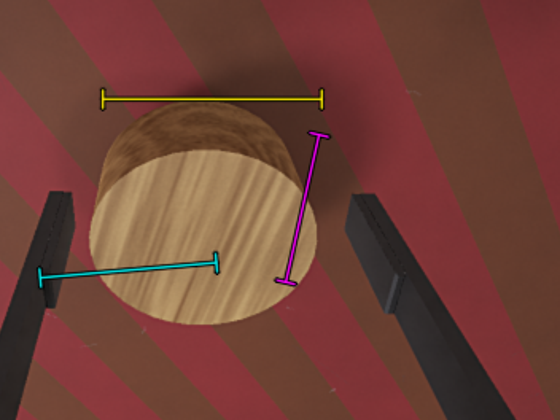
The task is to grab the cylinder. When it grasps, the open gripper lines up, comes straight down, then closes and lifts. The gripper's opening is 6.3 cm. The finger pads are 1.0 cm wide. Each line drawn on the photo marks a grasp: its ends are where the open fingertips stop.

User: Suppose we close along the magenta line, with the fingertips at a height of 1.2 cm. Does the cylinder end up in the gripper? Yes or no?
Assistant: No
